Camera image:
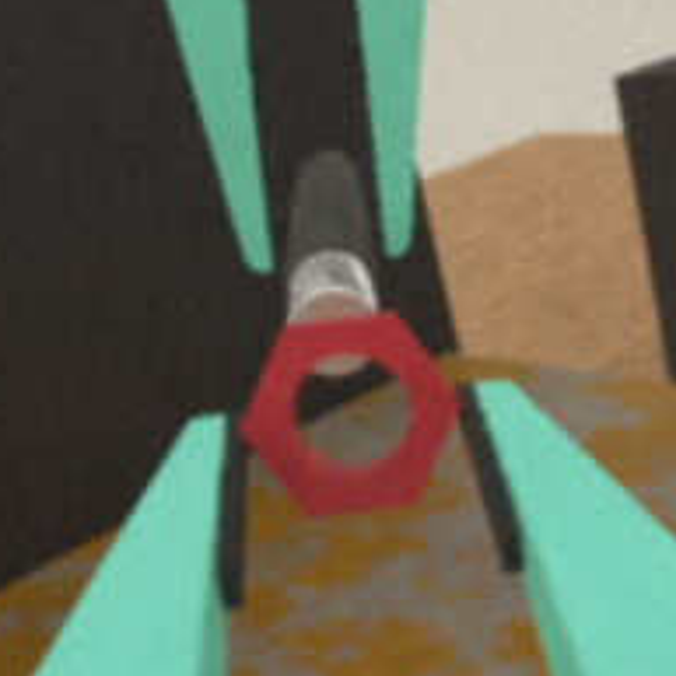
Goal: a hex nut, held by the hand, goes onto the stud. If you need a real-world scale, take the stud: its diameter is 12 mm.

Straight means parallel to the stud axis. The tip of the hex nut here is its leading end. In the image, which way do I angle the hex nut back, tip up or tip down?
Tip up
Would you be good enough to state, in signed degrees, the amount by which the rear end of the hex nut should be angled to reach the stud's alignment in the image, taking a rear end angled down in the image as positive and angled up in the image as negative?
+12°
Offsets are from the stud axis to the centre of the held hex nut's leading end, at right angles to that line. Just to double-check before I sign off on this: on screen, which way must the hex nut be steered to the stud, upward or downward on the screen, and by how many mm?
Upward, 1 mm
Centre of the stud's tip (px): (334, 332)
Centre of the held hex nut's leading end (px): (353, 407)
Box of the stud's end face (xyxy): [288, 288, 379, 376]
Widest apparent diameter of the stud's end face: 92 px
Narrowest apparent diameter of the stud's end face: 88 px
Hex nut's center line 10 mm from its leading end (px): (350, 416)
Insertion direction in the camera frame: [-0.09, -0.37, 0.92]
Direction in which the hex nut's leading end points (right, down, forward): [-0.04, -0.17, 0.99]
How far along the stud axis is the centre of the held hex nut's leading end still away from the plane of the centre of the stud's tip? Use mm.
Unclear from nearly end-on: probably 12 to 31 mm. A look from the side would help.
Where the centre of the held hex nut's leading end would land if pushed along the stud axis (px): (347, 339)
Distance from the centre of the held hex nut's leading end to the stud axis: 2 mm
